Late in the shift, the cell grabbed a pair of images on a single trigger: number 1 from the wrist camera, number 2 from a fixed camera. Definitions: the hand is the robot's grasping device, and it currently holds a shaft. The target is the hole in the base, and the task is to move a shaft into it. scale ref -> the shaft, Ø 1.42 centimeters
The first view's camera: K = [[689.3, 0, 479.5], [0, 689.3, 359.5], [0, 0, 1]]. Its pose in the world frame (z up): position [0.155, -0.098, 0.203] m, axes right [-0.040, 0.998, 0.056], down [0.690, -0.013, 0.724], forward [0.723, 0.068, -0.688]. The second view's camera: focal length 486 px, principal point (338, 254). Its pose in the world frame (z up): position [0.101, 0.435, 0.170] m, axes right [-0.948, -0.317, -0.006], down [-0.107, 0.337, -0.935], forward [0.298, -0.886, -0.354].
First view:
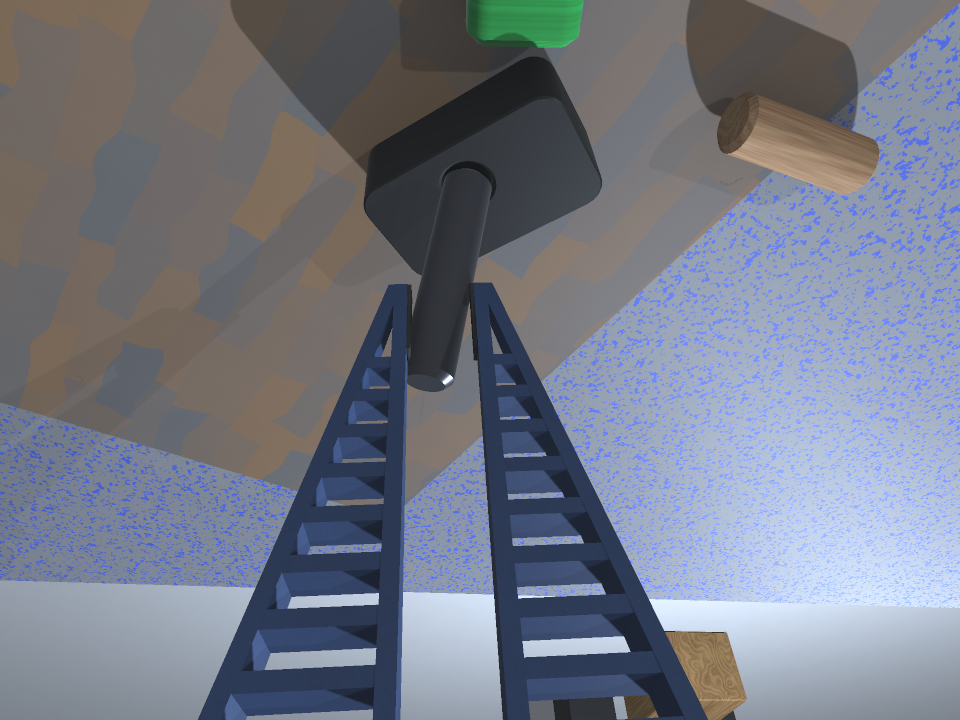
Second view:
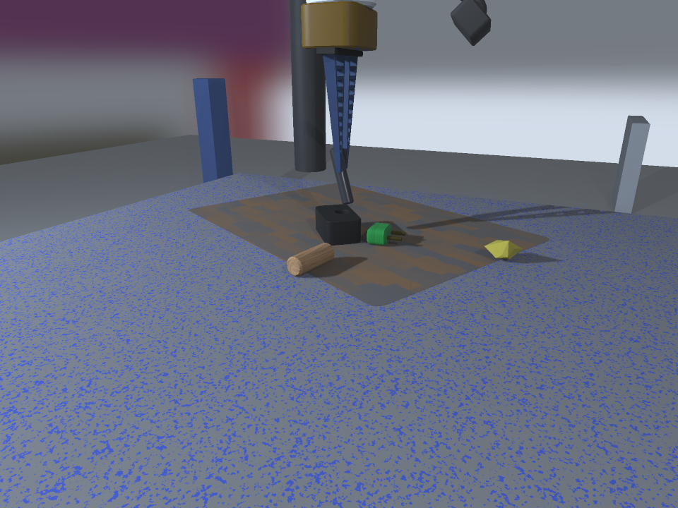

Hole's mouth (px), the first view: (467, 186)
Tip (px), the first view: (468, 180)
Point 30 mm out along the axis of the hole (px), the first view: (471, 244)
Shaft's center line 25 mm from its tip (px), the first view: (453, 250)
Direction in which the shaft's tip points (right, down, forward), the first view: [0.16, -0.89, 0.43]
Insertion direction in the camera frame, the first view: [-0.06, -0.72, 0.69]
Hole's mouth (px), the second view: (341, 211)
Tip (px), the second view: (348, 204)
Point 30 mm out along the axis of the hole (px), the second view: (341, 186)
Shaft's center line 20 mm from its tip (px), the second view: (344, 187)
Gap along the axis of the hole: 9.7 mm
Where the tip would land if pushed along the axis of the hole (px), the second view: (348, 212)
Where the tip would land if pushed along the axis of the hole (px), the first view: (467, 163)
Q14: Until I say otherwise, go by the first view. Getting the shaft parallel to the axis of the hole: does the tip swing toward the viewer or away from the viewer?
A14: Away
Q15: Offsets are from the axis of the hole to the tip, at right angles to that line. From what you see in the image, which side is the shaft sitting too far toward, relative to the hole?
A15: The right
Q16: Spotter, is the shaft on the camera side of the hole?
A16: Yes
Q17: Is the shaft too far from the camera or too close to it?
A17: Too close to the camera, by 8.0 mm.
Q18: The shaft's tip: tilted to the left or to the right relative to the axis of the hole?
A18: Right
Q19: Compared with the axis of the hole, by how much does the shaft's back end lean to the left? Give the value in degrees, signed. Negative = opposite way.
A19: 13.3
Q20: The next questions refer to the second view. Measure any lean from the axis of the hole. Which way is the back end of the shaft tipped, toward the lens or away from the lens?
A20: Away from the lens
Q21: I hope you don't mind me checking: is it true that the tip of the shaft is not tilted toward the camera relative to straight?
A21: No
